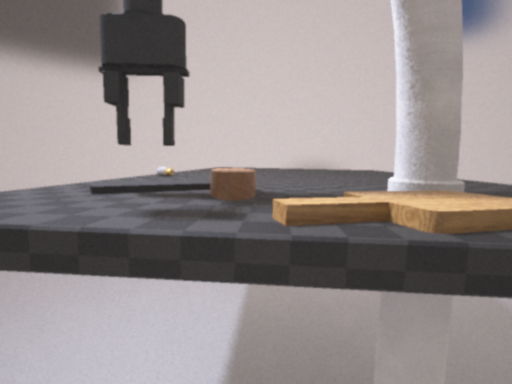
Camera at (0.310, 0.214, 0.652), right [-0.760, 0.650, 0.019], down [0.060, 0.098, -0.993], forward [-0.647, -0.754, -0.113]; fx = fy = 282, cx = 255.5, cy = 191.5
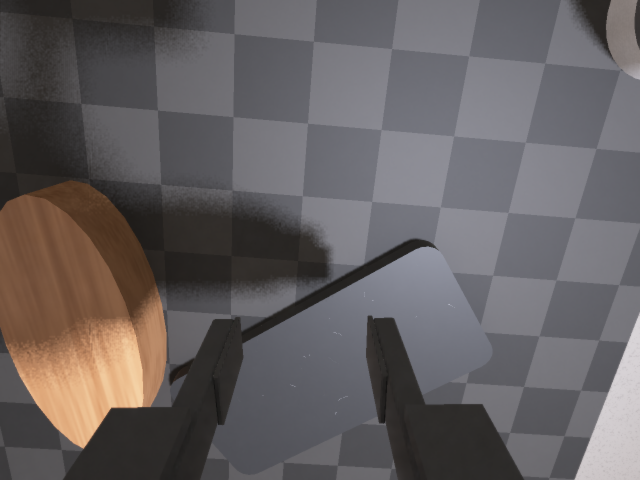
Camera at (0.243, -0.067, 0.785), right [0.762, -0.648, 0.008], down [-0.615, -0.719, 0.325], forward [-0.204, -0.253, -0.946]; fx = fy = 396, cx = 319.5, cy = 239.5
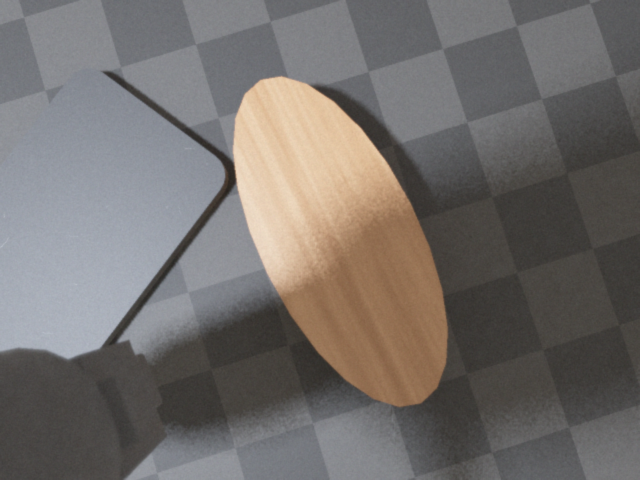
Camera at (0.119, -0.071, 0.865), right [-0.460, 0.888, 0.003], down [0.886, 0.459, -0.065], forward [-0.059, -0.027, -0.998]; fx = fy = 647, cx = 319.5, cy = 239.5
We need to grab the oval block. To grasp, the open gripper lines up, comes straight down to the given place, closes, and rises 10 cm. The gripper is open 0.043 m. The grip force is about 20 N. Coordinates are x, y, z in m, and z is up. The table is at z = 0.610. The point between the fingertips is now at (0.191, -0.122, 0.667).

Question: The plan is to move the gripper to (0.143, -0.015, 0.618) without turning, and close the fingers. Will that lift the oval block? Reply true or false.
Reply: false

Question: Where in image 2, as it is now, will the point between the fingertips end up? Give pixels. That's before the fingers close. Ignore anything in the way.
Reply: (53, 169)

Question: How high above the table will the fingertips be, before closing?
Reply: 0.008 m

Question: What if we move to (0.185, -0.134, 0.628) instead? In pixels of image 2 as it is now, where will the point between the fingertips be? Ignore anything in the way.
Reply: (315, 313)

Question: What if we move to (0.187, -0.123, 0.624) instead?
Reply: (302, 290)

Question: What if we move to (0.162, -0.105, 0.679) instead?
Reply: (201, 373)

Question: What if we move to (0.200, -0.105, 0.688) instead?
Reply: (288, 322)

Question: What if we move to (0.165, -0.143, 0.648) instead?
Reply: (292, 379)

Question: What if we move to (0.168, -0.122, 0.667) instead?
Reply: (257, 372)

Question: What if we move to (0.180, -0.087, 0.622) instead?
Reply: (236, 240)

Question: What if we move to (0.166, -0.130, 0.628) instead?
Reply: (277, 332)
